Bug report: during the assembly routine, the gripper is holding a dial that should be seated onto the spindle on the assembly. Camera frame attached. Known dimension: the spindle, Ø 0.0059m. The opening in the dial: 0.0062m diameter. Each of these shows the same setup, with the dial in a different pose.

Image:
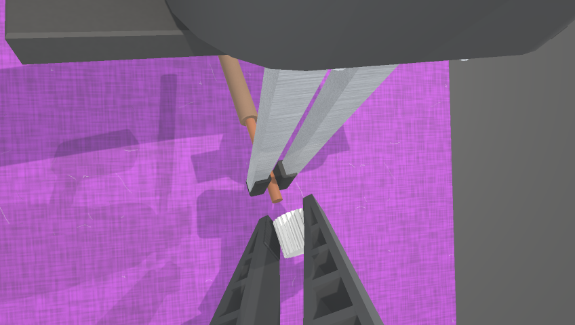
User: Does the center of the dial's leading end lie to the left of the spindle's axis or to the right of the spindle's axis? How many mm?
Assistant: Right, 4 mm

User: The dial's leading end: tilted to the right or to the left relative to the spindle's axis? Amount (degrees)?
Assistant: 0 deg

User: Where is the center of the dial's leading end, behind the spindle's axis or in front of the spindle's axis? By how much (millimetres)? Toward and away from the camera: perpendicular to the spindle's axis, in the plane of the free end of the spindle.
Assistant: Behind, 1 mm

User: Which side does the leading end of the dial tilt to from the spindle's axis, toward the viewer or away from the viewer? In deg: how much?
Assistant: 0 deg

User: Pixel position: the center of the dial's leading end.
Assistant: (292, 216)

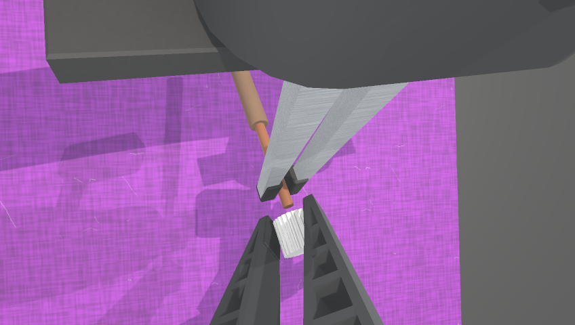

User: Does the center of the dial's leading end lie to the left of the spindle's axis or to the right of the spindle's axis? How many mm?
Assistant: 0 mm

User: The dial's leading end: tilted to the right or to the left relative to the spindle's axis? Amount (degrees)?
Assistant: 0 deg

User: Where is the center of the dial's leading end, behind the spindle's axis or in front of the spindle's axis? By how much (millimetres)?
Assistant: 0 mm

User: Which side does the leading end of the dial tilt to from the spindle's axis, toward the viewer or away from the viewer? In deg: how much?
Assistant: 0 deg

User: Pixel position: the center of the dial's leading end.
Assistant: (292, 216)

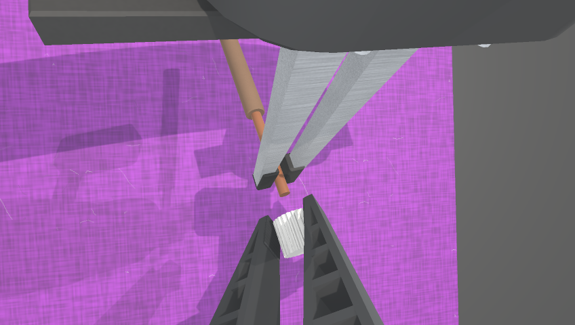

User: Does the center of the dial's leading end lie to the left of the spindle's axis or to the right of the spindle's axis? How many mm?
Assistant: 0 mm

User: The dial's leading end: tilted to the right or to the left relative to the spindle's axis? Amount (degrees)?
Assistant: 0 deg

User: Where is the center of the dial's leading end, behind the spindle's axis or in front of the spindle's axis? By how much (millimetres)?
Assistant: Behind, 3 mm

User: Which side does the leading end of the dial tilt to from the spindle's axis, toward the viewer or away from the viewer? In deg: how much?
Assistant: Away, 1 deg

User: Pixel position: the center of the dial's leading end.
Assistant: (292, 216)

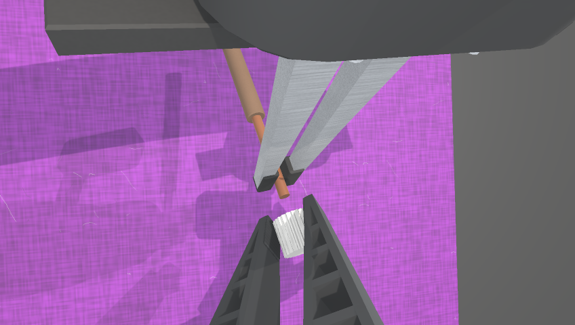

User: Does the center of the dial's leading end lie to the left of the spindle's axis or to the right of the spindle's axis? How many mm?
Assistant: 0 mm

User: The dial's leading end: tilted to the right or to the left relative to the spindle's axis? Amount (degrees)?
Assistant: 0 deg

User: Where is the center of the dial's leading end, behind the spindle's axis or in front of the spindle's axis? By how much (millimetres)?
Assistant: 0 mm

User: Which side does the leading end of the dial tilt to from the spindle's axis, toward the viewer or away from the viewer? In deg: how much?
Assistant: 0 deg

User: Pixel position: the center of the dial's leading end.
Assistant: (291, 216)

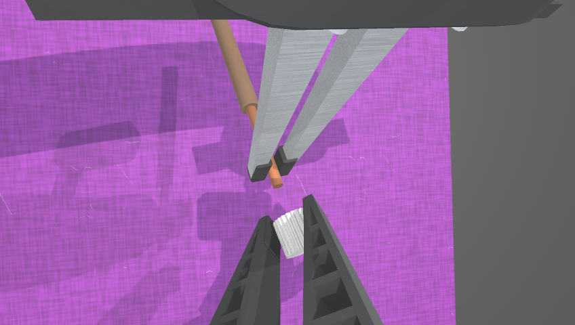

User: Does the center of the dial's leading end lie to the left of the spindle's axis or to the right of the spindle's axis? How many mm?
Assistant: Right, 1 mm

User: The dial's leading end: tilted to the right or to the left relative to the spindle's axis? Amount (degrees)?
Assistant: Left, 4 deg

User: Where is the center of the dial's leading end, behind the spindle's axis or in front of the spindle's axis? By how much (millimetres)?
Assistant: Behind, 3 mm

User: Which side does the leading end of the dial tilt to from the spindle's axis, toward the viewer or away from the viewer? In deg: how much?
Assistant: 0 deg

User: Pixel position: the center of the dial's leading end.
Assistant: (291, 216)

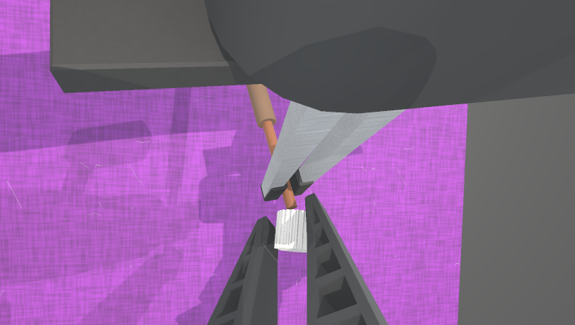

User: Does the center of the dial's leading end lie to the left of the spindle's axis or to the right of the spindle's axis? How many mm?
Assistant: Right, 2 mm

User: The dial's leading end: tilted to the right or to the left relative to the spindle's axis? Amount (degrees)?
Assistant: Right, 21 deg

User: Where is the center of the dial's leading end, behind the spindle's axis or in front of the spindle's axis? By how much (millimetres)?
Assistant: 0 mm

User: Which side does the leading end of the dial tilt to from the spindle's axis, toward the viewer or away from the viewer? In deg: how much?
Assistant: Toward, 1 deg

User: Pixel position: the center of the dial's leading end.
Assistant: (297, 213)

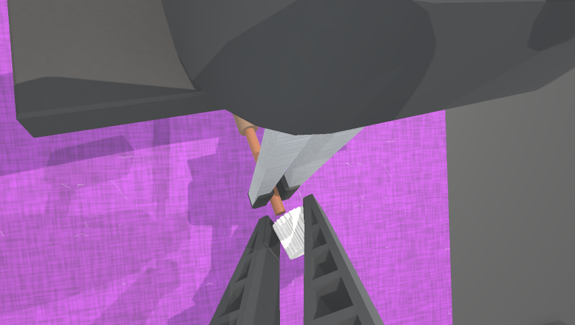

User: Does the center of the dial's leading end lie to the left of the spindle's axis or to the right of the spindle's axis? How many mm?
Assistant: Right, 4 mm

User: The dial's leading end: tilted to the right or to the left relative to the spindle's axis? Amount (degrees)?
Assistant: Left, 9 deg

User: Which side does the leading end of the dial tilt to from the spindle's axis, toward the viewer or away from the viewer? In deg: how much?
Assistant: Away, 3 deg

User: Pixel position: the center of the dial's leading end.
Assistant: (290, 217)

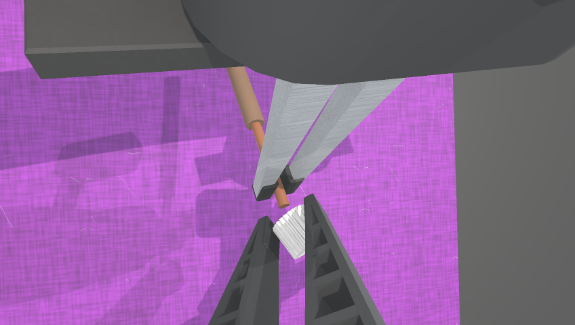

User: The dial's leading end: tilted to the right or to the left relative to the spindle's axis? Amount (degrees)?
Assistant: Left, 18 deg

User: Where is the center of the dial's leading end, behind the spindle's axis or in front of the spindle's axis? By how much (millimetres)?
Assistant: Behind, 2 mm

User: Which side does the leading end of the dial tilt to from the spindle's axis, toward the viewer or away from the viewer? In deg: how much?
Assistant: 0 deg

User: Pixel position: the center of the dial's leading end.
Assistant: (288, 217)
